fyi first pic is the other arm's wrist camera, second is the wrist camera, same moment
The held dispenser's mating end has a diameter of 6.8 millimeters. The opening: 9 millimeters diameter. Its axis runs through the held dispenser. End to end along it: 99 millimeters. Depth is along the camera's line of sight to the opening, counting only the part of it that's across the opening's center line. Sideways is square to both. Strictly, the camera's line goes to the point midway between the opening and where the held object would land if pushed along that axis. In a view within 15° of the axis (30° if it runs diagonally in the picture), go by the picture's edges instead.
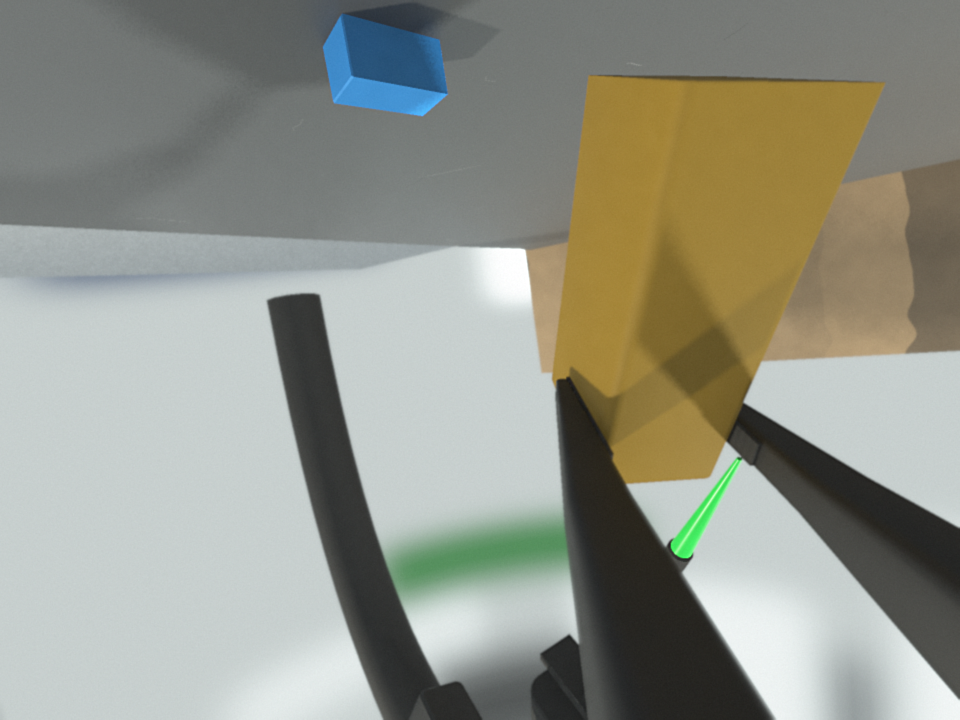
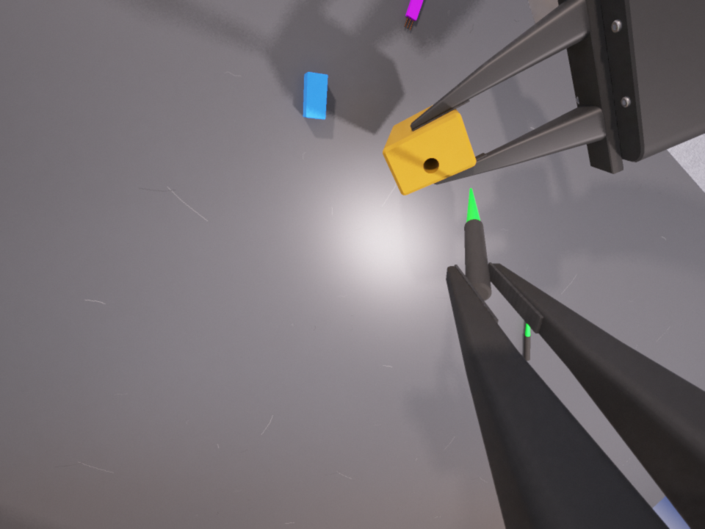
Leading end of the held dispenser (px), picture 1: (739, 458)
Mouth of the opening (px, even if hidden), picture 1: (635, 422)
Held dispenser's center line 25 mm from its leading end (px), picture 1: (705, 510)
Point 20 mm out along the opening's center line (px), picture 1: (622, 470)
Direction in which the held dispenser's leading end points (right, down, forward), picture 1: [0.03, -0.77, -0.64]
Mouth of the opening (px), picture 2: (431, 165)
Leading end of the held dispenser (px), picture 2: (470, 189)
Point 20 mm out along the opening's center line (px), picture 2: (432, 175)
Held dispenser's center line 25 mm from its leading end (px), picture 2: (472, 206)
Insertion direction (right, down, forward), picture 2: [0.17, -0.53, 0.83]
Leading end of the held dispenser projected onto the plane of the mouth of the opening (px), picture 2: (470, 189)
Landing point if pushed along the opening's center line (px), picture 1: (739, 457)
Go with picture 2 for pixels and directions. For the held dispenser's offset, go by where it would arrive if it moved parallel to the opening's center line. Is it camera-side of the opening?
No.
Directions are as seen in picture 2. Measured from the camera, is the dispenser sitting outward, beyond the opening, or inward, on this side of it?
Outward
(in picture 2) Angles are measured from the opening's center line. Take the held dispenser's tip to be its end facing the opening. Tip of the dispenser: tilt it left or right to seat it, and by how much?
Left by 6°
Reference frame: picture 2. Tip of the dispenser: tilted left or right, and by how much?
Right by 6°
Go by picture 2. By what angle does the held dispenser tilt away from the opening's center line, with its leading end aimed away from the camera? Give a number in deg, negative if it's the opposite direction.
0
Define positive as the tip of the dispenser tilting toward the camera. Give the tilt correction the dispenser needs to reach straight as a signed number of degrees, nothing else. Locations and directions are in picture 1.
-4
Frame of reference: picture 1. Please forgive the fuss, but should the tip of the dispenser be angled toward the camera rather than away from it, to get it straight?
No
